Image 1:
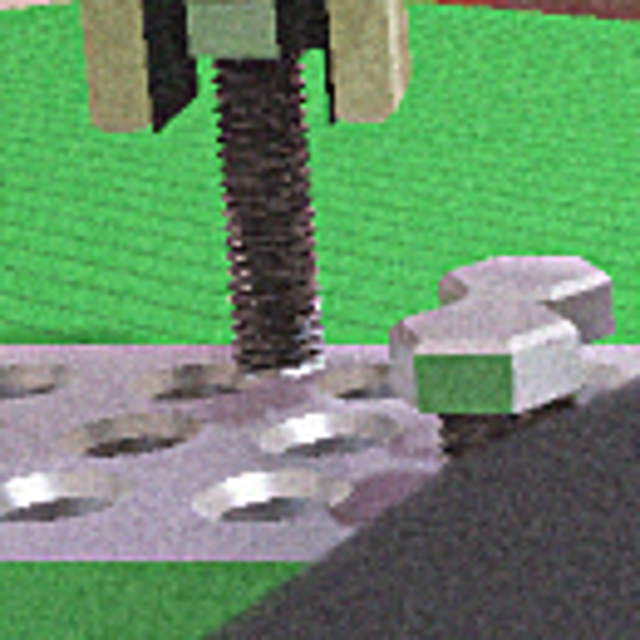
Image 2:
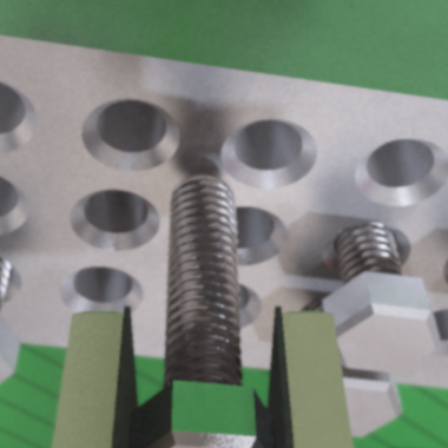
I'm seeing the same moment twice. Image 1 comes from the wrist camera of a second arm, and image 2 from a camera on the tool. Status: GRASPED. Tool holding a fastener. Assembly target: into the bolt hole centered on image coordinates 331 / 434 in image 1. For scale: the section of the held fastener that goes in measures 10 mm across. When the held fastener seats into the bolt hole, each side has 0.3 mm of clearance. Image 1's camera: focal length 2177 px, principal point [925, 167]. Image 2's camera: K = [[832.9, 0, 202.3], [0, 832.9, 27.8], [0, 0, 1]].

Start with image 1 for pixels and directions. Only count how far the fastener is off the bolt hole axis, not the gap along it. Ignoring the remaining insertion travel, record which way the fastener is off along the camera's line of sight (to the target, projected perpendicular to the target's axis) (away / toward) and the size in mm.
Away, 14.2 mm

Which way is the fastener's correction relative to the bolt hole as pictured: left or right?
Right

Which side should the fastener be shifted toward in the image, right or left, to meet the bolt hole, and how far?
Right, 4.7 mm

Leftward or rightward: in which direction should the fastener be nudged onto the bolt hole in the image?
Rightward
